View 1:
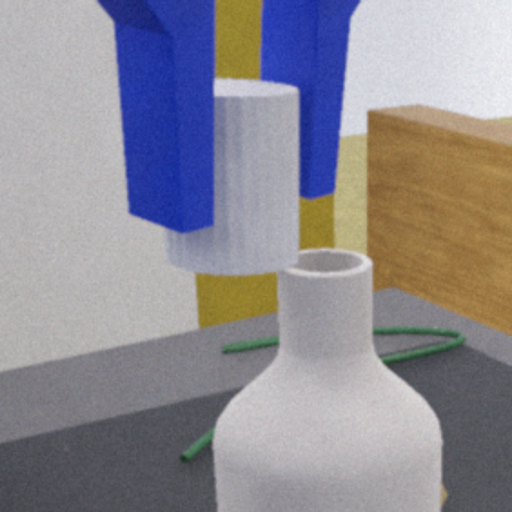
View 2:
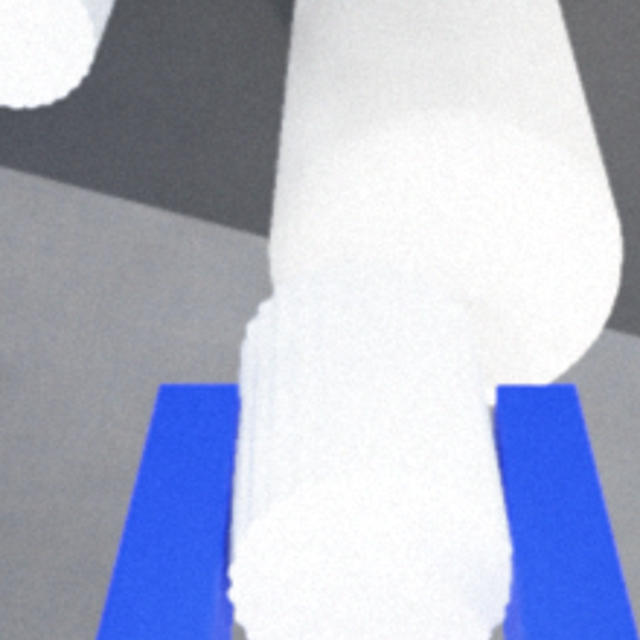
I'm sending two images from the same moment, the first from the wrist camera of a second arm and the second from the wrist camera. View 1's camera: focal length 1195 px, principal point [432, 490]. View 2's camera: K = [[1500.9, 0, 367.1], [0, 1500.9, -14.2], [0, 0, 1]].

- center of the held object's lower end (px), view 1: [232, 258]
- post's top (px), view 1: [324, 261]
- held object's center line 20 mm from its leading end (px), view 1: [229, 151]
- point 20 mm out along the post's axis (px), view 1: [322, 156]
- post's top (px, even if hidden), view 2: [461, 453]
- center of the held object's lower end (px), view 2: [359, 358]
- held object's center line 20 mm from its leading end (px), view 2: [367, 491]
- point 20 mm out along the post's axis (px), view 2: [472, 592]
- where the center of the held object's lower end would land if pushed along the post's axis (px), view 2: [359, 354]
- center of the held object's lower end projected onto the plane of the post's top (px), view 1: [232, 261]
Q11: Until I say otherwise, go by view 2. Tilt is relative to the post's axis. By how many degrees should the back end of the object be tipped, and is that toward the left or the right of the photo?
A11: 2°, toward the left.
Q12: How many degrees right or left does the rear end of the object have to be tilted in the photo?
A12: 2° left.
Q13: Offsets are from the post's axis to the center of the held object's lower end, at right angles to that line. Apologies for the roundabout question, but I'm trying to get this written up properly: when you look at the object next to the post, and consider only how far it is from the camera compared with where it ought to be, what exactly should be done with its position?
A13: Move it farther from the camera
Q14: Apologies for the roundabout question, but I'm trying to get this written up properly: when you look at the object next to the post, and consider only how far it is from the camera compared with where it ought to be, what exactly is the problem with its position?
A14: It's too close to the camera
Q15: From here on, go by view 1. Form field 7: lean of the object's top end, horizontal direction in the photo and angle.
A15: Right, 2°
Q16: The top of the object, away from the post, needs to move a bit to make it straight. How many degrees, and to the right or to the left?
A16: 2° to the left
